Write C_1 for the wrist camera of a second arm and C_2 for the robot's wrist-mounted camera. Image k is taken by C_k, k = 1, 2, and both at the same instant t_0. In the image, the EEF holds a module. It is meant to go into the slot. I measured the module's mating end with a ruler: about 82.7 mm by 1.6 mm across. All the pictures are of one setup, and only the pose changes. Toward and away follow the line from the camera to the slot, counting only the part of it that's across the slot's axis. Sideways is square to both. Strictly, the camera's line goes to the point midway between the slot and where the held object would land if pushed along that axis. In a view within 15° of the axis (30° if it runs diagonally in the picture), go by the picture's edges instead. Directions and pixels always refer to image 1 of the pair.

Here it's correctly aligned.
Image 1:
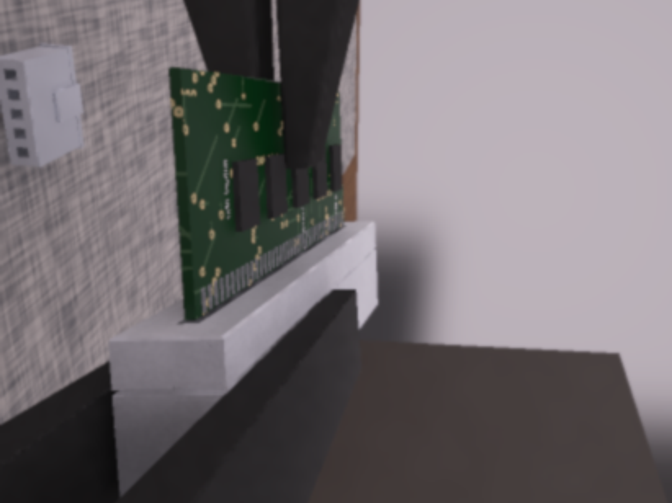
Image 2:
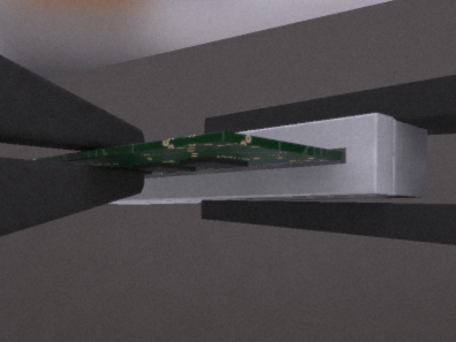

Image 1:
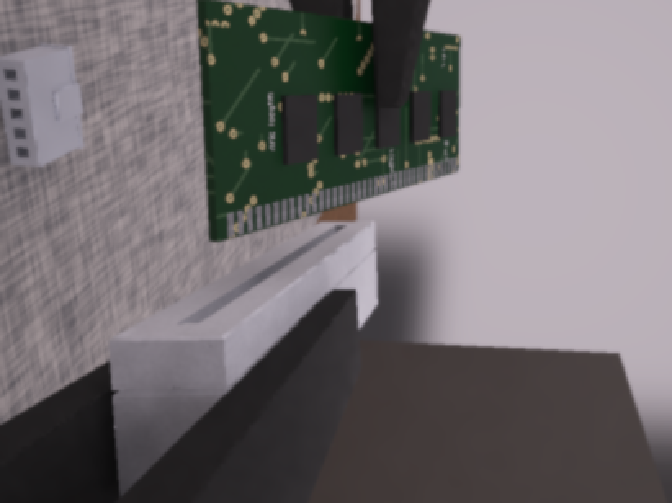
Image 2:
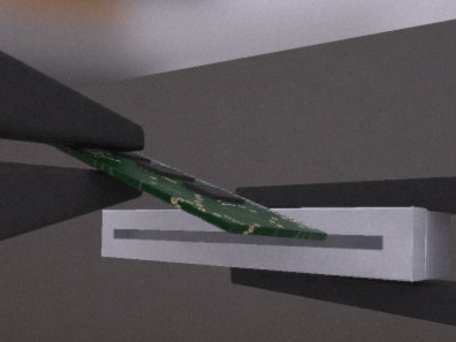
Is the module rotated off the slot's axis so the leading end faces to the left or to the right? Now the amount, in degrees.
1° left
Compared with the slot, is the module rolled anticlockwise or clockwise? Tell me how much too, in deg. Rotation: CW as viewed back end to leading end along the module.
21° clockwise
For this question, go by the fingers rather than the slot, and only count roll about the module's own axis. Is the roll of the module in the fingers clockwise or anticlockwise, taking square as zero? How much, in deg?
21° clockwise
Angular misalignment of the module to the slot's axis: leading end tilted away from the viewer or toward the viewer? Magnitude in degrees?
4° away
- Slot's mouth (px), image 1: [288, 259]
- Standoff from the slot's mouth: 12 mm

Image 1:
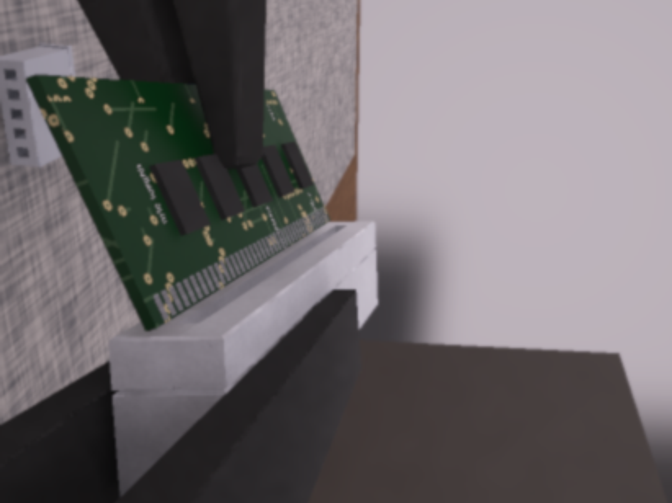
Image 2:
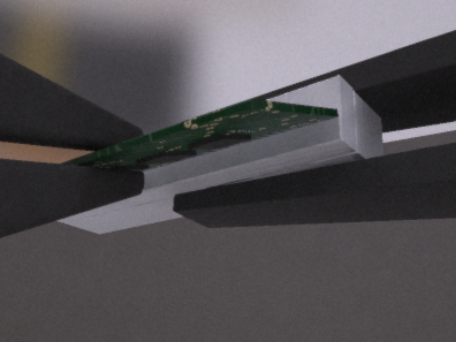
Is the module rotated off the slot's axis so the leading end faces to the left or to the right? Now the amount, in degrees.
20° right
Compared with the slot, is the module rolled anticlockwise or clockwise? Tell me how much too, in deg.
0°
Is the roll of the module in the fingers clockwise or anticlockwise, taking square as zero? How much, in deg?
9° anticlockwise
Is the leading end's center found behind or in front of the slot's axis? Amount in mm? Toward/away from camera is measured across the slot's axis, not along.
6 mm in front
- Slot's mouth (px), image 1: [288, 259]
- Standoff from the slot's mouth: 1 mm

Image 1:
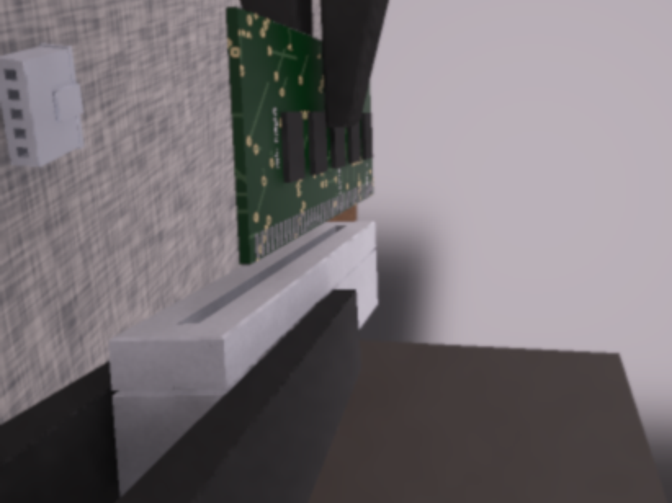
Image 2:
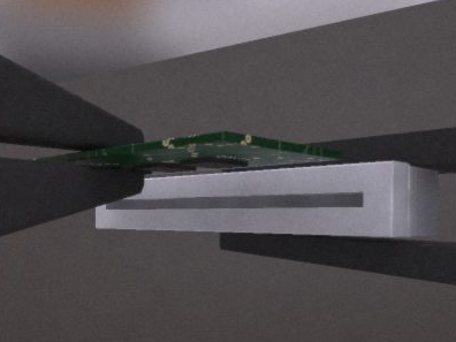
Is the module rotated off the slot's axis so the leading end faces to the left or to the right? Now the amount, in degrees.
0°
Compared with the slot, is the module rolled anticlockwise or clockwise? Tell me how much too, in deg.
0°
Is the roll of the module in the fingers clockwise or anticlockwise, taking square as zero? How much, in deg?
0°
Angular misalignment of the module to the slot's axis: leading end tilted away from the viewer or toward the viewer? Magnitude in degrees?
0°
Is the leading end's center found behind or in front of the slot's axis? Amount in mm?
3 mm in front
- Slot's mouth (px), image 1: [288, 259]
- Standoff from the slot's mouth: 8 mm
